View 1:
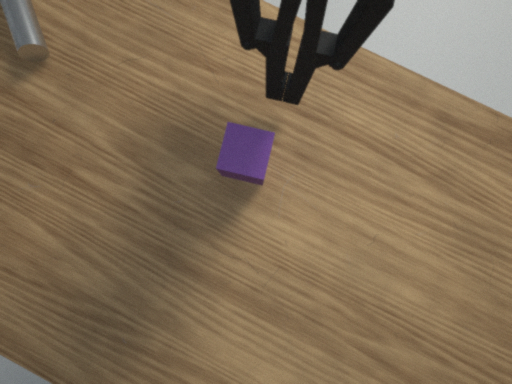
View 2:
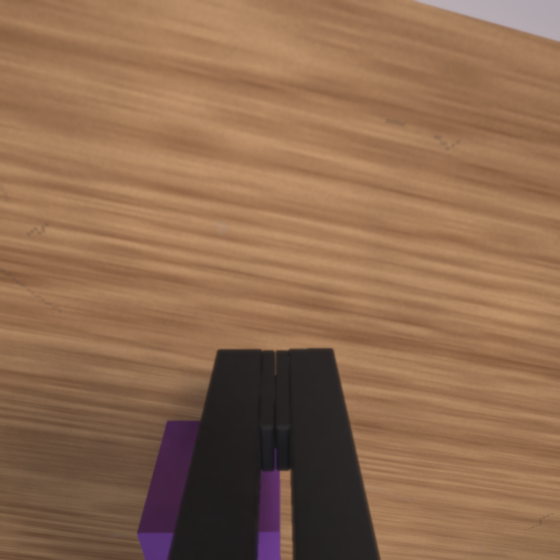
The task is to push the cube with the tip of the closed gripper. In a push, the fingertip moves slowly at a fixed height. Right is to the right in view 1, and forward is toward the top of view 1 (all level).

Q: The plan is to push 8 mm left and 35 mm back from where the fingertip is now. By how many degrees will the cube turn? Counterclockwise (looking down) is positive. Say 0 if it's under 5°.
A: -7
